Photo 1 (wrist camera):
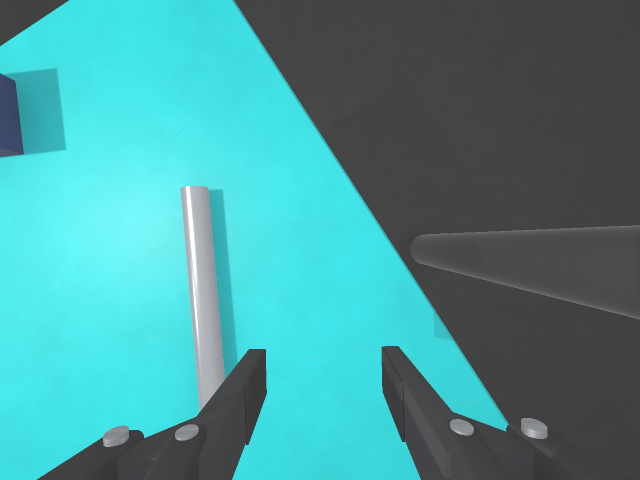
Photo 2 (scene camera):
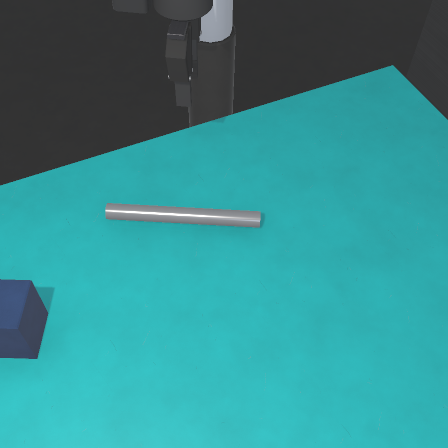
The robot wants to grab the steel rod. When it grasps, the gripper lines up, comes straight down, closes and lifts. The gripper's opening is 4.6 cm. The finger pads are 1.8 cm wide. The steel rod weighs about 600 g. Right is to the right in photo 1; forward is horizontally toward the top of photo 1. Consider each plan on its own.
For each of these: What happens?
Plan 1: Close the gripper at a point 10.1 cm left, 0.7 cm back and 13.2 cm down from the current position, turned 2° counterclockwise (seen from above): It's held firmly, and lifts cleanly.
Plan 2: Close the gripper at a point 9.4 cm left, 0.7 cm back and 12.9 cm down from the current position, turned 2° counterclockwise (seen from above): It's held firmly, and lifts cleanly.
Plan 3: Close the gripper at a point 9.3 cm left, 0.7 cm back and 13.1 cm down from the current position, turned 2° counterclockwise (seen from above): It's held firmly, and lifts cleanly.
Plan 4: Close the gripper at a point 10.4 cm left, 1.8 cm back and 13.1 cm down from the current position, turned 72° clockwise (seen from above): A finger hits the steel rod on the way in.
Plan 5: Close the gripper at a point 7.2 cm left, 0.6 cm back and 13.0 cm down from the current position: A finger hits the steel rod on the way in.
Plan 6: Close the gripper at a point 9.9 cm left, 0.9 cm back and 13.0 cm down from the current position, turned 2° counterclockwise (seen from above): It's held firmly, and lifts cleanly.
